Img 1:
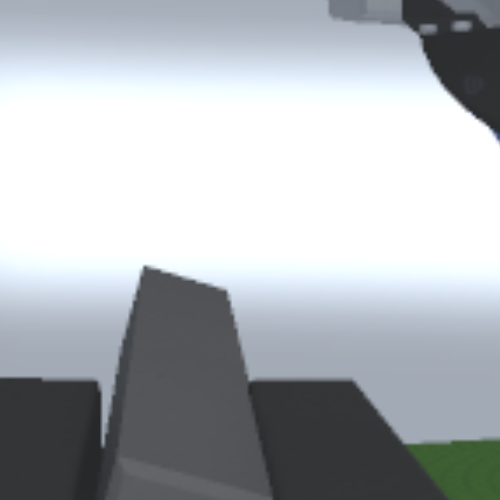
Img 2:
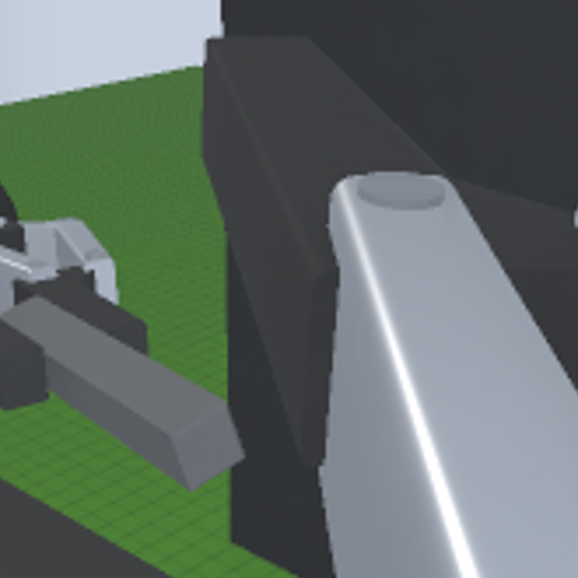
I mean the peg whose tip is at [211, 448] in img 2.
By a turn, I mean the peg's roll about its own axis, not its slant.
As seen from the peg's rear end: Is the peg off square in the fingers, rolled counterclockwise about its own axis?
No
